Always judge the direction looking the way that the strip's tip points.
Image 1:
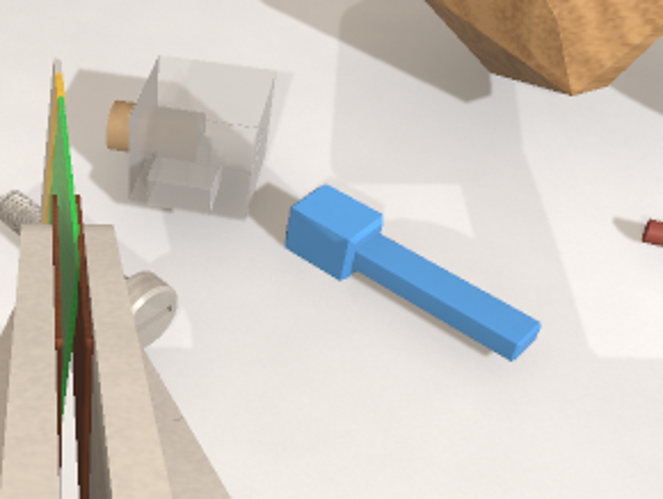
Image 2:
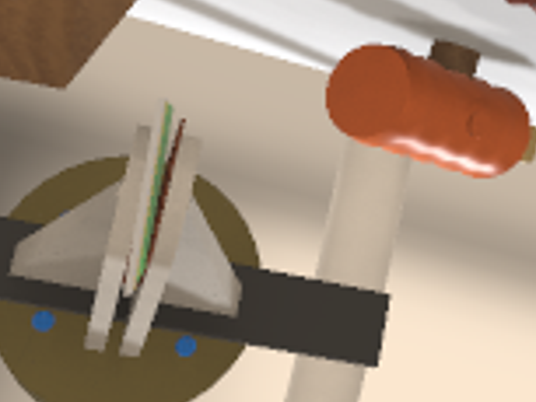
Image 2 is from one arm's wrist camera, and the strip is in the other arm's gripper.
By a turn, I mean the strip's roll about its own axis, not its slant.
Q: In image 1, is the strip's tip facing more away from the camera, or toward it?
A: away
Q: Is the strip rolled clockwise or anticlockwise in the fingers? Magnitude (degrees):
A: 4° clockwise
